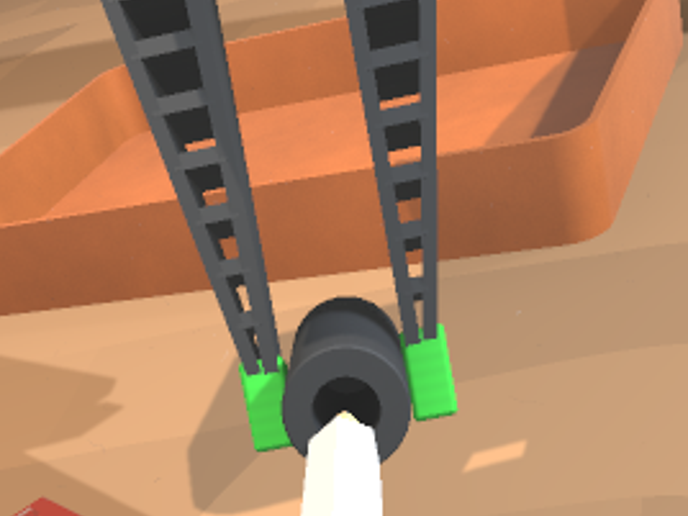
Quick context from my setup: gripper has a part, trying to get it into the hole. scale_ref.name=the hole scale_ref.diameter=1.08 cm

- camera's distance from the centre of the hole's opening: 19.8 cm
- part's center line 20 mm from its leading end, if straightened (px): (344, 450)
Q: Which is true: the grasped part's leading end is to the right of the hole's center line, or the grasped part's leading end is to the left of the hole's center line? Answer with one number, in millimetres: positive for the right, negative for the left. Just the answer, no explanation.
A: -0.2
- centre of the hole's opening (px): (346, 411)
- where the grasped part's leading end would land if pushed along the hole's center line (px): (345, 411)
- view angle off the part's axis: 15°
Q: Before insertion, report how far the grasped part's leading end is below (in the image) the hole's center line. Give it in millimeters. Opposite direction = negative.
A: 0.0
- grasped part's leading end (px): (345, 413)
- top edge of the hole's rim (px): (346, 376)
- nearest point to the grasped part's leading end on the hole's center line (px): (346, 413)
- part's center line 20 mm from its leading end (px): (344, 450)
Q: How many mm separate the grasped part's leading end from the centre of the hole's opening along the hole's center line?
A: Can't tell exactly from nearly end-on: roughly 0 to 16 mm. A look from the side would settle it.
